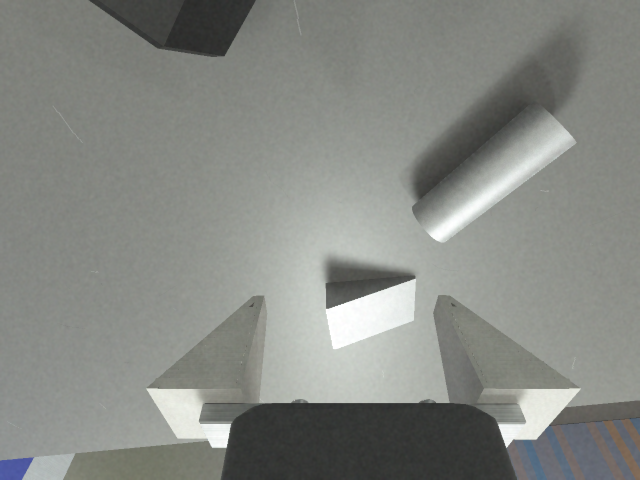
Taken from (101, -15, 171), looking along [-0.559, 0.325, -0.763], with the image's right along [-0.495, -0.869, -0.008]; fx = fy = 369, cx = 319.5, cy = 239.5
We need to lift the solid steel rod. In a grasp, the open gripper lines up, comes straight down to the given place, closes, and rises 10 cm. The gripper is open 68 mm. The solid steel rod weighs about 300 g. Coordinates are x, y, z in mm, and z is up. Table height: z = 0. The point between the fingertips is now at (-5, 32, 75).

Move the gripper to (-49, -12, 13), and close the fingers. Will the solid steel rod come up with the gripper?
No
